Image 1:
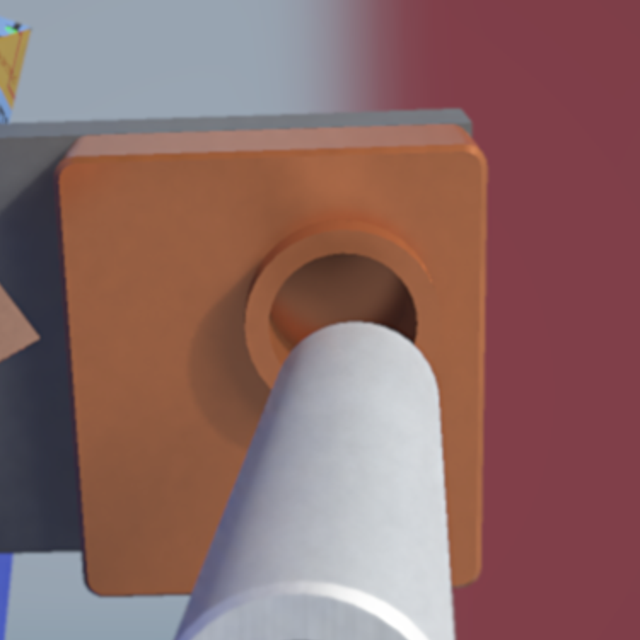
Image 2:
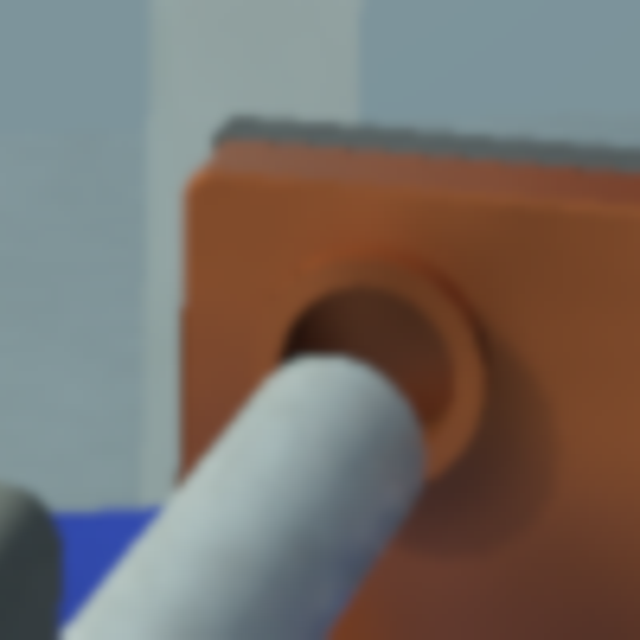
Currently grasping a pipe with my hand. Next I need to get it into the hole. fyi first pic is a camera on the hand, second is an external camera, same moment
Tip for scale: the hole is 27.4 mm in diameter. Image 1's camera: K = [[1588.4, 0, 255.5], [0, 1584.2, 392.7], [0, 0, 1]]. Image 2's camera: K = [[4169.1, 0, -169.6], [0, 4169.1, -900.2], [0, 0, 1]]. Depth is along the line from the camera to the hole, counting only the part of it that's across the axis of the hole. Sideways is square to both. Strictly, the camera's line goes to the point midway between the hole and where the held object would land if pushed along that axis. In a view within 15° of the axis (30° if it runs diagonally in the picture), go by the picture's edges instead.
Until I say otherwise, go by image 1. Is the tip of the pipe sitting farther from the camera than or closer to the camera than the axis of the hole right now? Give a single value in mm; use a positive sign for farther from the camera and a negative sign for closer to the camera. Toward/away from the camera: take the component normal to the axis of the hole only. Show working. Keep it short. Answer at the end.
Image 1: leading end at (355, 403), hole at (343, 325)
Image 2: leading end at (336, 447), hole at (366, 375)
Let g be the gap along the axis, d the offset away from image 1's camera, and s the offset to the right in image 1
s ≈ -0.3 mm
In image 1 it looks 12.7 mm out along the axis: 0.28 g + 0.96 d = 12.7
In image 2 it looks 11.0 mm out along the axis: 0.3 g - 0.58 d - 0.76 s = 11.0
Solving: g = 39.3 mm, d = 1.8 mm
Answer: 1.8
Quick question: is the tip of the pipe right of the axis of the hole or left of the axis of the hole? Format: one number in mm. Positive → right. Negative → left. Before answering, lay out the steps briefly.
Leading end at (355, 403), hole at (343, 325)
Gap along the axis ≈ 39.2 mm
Pushed straight in, it lands at (343, 334)
Its miss has a component of 1.5 px left
Scale that way ≈ 5.46 px/mm
Offset = 1.5 / 5.46 = 0.3 mm
Answer: -0.3
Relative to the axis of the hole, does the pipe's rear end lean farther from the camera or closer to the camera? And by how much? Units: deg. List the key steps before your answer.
If it were straight, the pipe would be seen about 19° from end-on
It's seen about 13° from end-on
Its rear end leans 19 - 13 = 6° closer to the camera, so its leading end points farther from the camera
Answer: closer, 6°
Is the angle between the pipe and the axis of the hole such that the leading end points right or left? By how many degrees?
right, 4°
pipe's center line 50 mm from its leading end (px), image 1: (341, 492)
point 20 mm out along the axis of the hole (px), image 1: (349, 358)
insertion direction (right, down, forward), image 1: [0.00, -0.32, 0.95]
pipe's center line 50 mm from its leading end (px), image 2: (237, 581)
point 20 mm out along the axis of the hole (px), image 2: (345, 410)
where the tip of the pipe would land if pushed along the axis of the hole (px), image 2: (376, 376)
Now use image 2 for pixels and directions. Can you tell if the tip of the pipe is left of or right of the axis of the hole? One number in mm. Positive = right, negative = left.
1.4
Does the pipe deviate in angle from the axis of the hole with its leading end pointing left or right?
right
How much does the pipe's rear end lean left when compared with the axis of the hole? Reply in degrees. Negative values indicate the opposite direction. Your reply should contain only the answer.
3
